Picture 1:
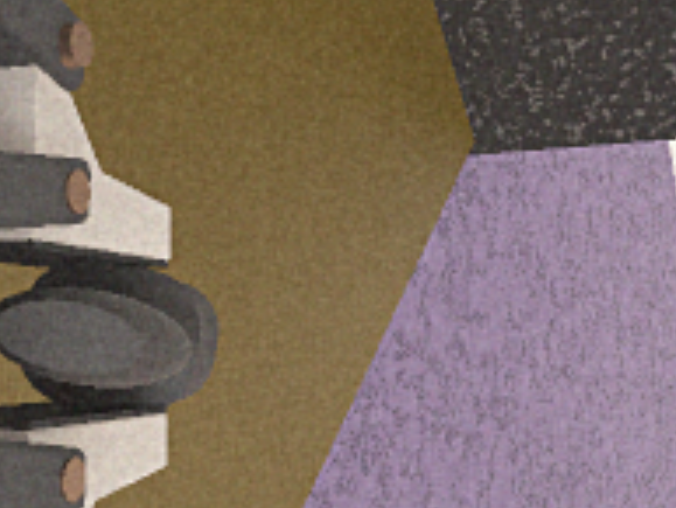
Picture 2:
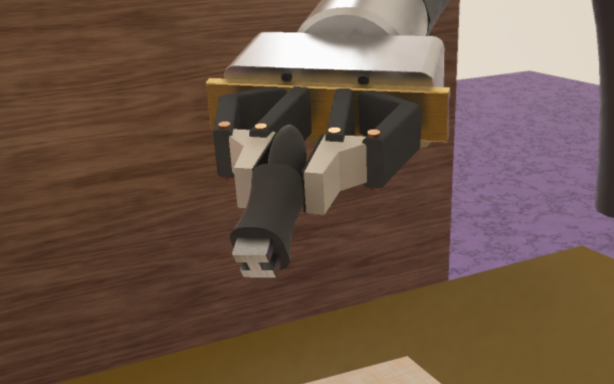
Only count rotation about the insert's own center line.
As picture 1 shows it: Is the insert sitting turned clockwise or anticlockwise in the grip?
Clockwise
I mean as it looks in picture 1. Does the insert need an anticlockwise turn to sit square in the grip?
Yes
